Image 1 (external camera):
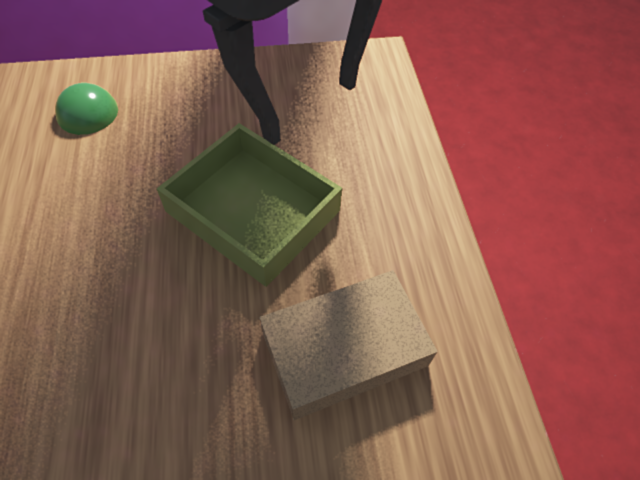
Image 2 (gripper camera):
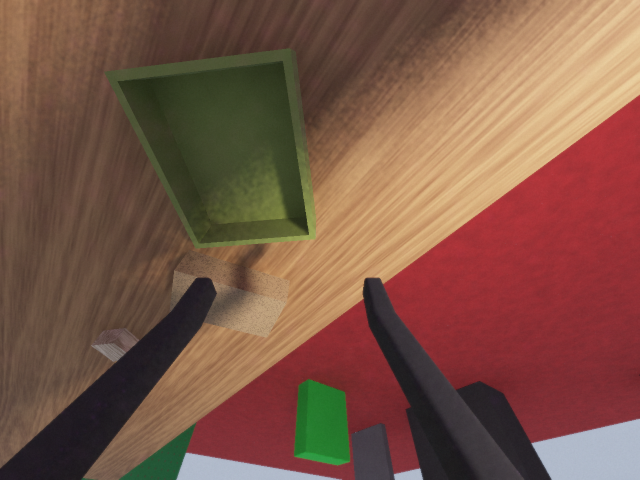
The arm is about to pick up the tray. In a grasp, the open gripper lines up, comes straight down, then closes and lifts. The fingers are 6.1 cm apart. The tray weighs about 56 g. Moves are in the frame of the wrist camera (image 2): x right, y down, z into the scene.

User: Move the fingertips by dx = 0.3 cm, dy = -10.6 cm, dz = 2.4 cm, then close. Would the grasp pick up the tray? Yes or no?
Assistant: No

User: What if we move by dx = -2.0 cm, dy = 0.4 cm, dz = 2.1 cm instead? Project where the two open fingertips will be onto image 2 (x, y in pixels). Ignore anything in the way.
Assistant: [193, 286] and [315, 286]

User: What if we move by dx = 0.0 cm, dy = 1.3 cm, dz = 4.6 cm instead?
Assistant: [248, 292] and [349, 292]
